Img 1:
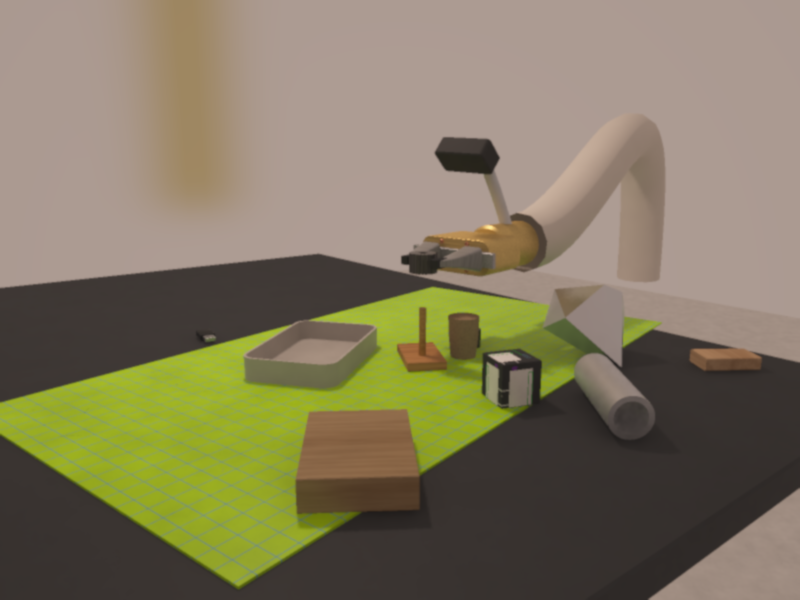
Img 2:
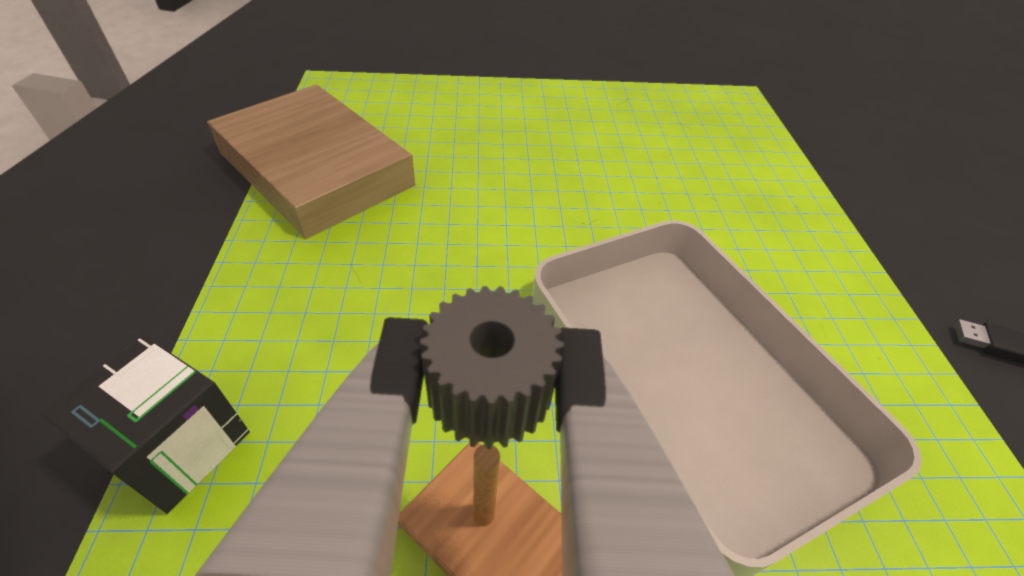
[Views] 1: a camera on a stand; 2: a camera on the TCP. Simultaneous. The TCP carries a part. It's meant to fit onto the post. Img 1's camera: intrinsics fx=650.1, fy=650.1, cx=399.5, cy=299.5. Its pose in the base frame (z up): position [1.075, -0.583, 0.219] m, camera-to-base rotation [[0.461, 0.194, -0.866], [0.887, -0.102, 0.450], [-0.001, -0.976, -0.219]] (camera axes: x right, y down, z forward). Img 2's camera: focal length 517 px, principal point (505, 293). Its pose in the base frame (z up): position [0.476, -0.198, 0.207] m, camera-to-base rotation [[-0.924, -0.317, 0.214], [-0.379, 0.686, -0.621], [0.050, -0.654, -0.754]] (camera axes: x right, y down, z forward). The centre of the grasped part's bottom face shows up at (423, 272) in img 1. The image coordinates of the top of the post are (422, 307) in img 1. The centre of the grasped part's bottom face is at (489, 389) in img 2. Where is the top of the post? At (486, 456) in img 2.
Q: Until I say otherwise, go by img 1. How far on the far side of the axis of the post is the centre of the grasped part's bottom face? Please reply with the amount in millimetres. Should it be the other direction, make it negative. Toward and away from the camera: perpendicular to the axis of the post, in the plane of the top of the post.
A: 0
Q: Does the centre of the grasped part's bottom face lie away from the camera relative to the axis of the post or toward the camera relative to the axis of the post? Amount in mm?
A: 0 mm
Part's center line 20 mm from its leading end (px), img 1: (423, 253)
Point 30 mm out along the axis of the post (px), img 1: (422, 279)
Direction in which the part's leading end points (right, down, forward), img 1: [0.00, 0.98, 0.22]
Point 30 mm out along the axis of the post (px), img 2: (489, 405)
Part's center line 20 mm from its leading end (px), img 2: (492, 340)
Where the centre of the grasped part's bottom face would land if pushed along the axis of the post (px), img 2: (486, 456)
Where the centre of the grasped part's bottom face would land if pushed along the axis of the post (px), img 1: (422, 307)
